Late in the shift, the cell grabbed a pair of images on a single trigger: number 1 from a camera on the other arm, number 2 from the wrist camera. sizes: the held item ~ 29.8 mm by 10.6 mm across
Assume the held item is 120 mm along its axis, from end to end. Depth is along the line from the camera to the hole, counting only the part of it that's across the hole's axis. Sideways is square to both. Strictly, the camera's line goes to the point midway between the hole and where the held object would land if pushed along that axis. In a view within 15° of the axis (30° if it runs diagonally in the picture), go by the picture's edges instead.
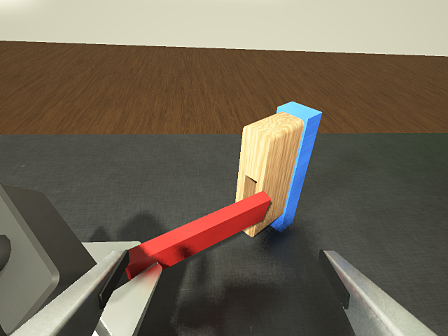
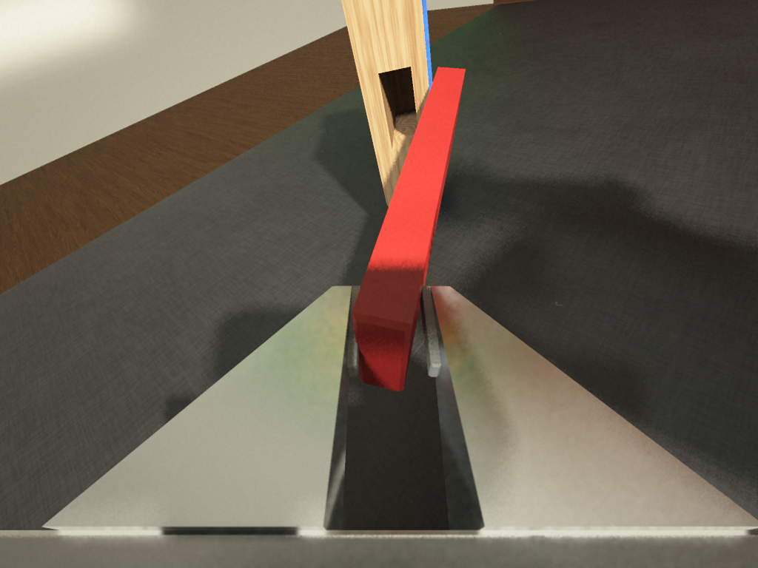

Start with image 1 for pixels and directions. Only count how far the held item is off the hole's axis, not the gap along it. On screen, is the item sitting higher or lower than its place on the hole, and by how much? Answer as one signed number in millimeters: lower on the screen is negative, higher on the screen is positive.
-16 mm
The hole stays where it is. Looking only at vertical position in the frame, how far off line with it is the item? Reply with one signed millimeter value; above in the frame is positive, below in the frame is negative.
-16 mm
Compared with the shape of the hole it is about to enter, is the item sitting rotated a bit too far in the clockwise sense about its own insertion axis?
Yes
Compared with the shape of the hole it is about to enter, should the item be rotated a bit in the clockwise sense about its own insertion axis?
No
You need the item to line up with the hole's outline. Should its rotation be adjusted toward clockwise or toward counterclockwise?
It should be adjusted toward counterclockwise.
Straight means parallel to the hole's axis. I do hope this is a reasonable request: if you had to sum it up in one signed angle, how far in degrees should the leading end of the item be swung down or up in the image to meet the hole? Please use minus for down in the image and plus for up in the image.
+7.5°
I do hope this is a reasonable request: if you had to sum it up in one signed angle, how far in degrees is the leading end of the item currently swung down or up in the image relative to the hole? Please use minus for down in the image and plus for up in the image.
-7.5°
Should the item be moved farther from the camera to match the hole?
Yes
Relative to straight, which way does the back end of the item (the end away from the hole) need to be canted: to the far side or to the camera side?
Camera side
